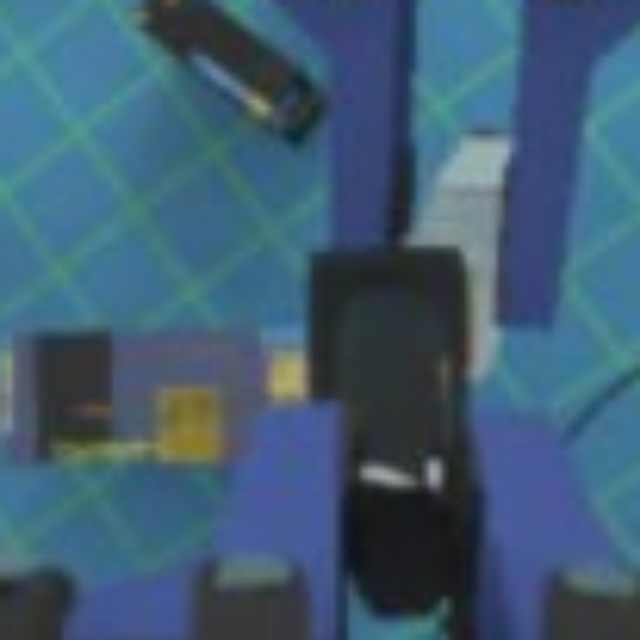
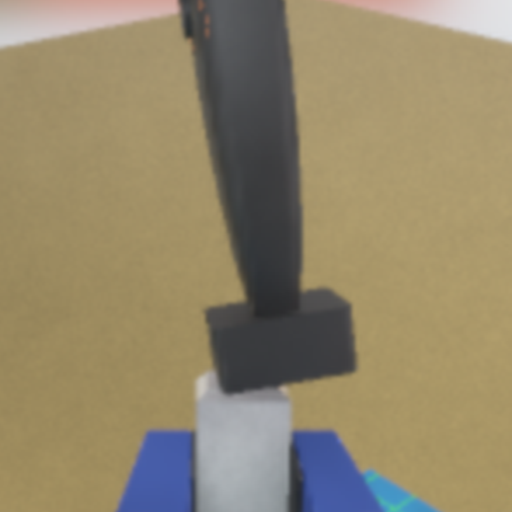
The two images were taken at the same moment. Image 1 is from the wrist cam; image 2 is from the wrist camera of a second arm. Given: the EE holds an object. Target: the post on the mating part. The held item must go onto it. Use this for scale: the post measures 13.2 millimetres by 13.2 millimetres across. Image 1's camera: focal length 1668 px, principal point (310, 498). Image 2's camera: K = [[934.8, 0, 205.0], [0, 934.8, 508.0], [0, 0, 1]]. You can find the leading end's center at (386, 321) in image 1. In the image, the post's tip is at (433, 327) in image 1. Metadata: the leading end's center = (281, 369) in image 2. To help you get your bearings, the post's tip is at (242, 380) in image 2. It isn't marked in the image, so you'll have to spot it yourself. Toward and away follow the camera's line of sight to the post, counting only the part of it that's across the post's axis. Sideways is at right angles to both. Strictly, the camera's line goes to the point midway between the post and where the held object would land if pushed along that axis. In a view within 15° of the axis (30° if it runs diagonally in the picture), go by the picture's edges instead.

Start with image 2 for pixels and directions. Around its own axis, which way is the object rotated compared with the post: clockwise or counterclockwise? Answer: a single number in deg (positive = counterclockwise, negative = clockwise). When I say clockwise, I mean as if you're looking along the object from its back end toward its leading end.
4

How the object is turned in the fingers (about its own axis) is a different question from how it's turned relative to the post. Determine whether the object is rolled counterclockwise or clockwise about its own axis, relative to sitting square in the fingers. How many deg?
counterclockwise, 3 degrees

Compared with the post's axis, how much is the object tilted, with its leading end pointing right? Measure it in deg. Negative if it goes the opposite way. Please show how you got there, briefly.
Leading end at (281, 369)
30 mm back along its center line: (252, 149)
If it were straight, that would be at (288, 146)
The difference has a component of 36.7 px left
At about 7.57 px/mm, that's 36.7 / 7.57 = 4.8 mm
Its back end leans asin(4.8 / 30) = 9° that way, so its leading end points right
Final answer: 9

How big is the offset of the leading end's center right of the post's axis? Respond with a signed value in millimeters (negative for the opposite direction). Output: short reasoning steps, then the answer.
Leading end at (281, 369), post at (242, 380)
Gap along the axis ≈ 1.7 mm
Pushed straight on, it lands at (281, 381)
Its miss has a component of 39.0 px right
Scale that way ≈ 6.89 px/mm
Offset = 39.0 / 6.89 = 5.7 mm
Final answer: 5.7

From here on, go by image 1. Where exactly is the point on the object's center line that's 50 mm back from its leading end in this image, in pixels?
(396, 454)

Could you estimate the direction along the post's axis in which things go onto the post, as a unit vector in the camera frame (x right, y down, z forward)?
[0.19, -0.34, 0.92]

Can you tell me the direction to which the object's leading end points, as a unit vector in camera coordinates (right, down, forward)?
[0.03, -0.36, 0.93]

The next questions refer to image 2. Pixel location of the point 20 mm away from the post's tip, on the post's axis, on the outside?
(244, 237)

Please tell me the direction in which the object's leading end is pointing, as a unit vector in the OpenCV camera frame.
[0.16, 0.92, 0.36]

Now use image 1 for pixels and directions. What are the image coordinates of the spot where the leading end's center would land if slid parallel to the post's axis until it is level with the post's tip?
(388, 318)

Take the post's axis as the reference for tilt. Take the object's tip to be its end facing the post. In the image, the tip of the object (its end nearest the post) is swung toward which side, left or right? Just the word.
left

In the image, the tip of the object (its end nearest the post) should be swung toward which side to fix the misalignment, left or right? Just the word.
right
